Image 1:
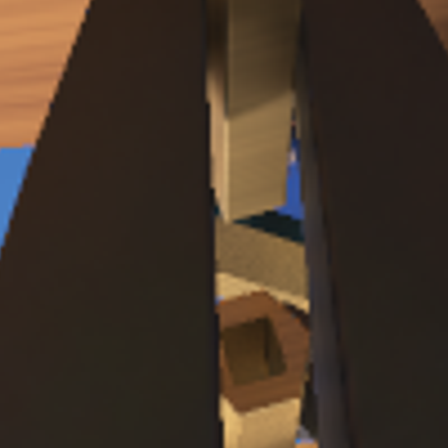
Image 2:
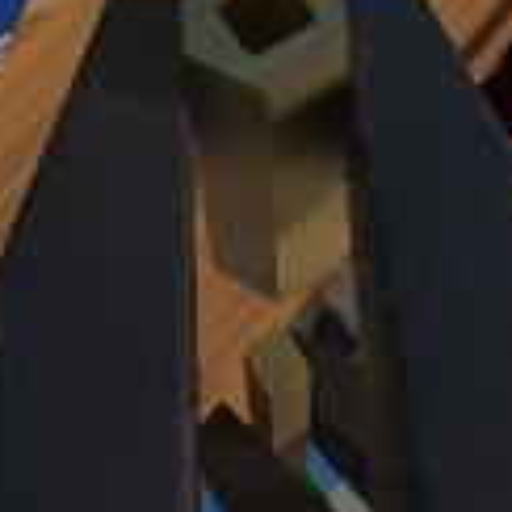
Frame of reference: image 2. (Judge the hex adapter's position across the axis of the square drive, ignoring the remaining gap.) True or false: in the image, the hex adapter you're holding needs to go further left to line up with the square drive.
True

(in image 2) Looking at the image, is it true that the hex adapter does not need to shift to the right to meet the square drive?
Yes

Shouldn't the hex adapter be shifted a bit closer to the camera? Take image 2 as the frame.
No
